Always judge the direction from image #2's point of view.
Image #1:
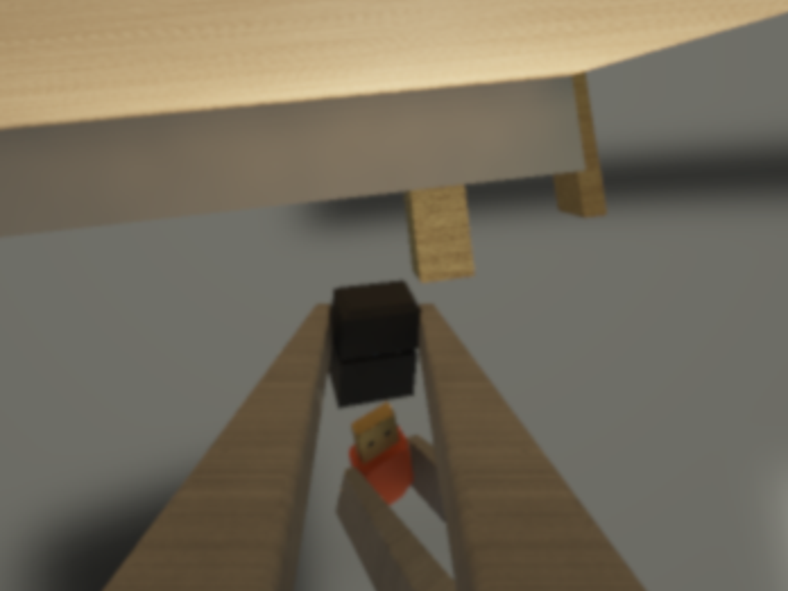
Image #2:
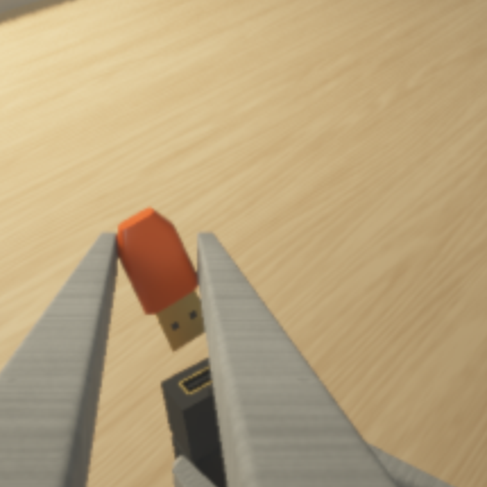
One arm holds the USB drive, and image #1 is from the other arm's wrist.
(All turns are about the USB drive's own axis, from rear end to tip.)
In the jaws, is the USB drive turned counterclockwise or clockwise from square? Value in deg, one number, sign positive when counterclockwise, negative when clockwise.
12

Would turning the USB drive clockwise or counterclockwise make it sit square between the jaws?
clockwise

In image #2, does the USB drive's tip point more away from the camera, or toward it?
away
